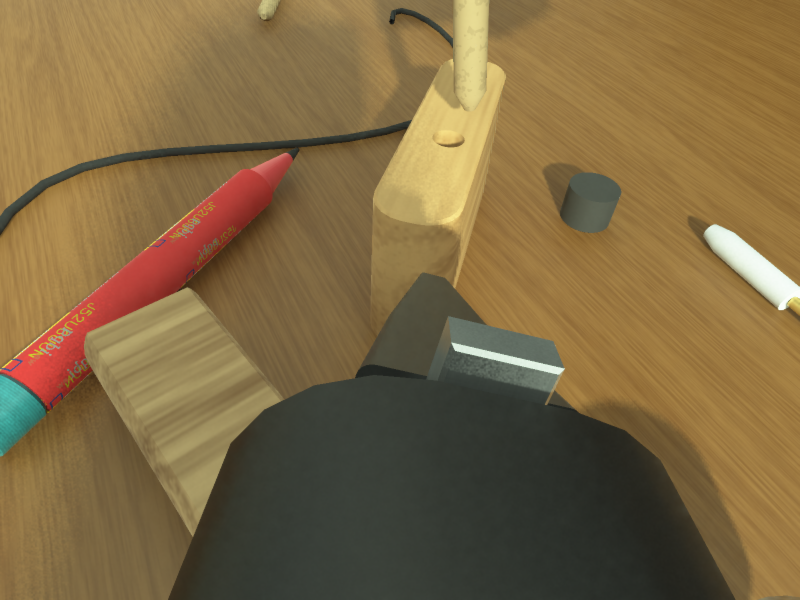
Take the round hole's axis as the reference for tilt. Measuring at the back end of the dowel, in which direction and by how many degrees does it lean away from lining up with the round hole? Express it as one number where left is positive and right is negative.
+8°
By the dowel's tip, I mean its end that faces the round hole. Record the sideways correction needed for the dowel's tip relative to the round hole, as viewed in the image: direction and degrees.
Left, 8°
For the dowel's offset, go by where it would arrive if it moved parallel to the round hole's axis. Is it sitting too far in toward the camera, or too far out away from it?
Too far out away from it
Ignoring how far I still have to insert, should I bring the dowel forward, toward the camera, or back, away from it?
I should bring it forward.
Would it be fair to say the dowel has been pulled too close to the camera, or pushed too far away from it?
pushed
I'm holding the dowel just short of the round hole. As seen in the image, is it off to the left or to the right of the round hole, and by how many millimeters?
To the right, 4.7 mm
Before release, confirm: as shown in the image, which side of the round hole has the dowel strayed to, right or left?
Right
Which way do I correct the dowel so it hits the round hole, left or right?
left
